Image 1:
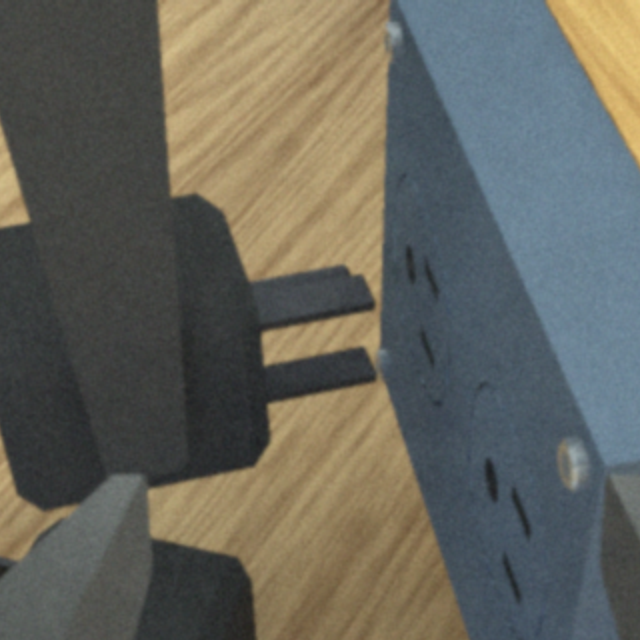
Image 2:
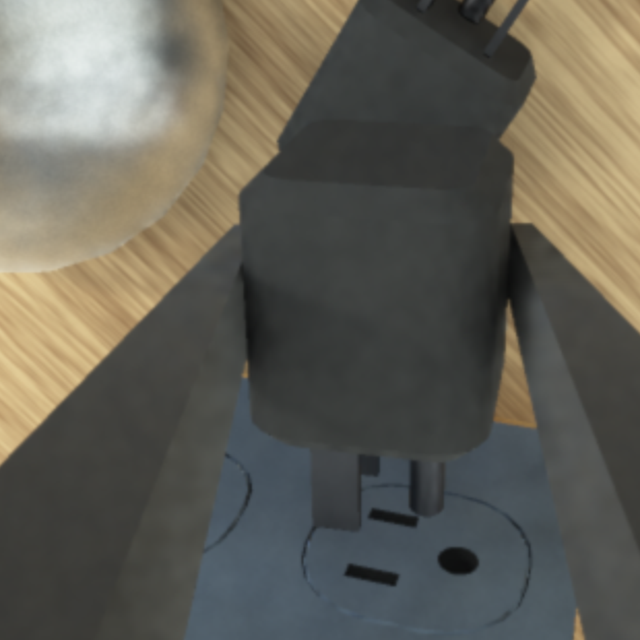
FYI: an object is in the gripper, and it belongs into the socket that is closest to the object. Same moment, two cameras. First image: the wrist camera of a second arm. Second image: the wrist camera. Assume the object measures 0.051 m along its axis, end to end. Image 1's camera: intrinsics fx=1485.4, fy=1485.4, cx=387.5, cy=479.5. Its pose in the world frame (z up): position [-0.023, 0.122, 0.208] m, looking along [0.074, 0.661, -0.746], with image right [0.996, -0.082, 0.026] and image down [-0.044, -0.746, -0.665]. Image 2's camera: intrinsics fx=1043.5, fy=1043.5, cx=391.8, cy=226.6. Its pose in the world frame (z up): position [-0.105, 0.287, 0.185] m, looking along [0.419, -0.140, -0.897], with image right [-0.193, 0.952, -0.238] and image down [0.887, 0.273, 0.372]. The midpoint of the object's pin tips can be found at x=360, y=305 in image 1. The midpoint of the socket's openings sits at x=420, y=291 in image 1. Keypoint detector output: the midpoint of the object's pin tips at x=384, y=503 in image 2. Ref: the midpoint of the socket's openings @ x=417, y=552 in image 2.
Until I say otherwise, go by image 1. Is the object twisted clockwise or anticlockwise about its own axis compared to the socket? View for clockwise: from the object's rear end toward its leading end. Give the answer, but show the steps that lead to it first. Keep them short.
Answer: Across its leading end, its midline runs from x=359, y=264 to x=362, y=344
Matched to the socket, that would run from x=360, y=265 to x=361, y=342
So it's rolled about 3° anticlockwise
=> Anticlockwise

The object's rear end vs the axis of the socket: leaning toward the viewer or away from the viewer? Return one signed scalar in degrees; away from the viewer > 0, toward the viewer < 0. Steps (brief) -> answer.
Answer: If it were straight, the object would be seen about 80° from end-on
It's seen about 79° from end-on
Its rear end leans 80 - 79 = 1° toward the viewer, so its leading end points away from the viewer
=> -1

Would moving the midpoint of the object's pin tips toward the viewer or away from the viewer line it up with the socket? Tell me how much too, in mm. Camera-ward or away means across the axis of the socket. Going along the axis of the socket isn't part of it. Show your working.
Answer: Image 1: leading end at x=360, y=305, socket at x=420, y=291
Image 2: leading end at x=384, y=503, socket at x=417, y=552
Let g be the gap along the axis, d the offset away from image 1's camera, and s the offset downward in image 1
s ≈ 0.8 mm
In image 1 it looks 8.4 mm out along the axis: 0.98 g + 0.21 d = 8.4
In image 2 it looks -5.1 mm across the axis (right is positive): 0.84 d - 0.54 s = -5.1
Solving: g = 9.8 mm, d = -5.6 mm
=> Away, 5.6 mm

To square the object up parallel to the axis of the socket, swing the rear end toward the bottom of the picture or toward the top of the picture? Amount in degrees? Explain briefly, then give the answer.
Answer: Leading end at x=360, y=305
30 mm back along its center line: x=145, y=346
If it were straight, that would be at x=143, y=335
The difference has a component of 11.6 px toward the bottom of the picture
At about 7.48 px/mm, that's 11.6 / 7.48 = 1.6 mm
Its rear end leans asin(1.6 / 30) = 3° that way, so its leading end points toward the top of the picture
=> Up, 3 degrees
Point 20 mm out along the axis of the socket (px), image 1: x=282, y=310
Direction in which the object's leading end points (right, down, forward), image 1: [0.96, -0.21, 0.19]
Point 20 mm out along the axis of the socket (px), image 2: x=426, y=434
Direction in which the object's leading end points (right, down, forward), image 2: [0.00, 0.93, 0.36]
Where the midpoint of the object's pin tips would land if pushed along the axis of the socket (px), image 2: x=381, y=560
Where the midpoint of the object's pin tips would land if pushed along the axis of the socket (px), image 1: x=429, y=295
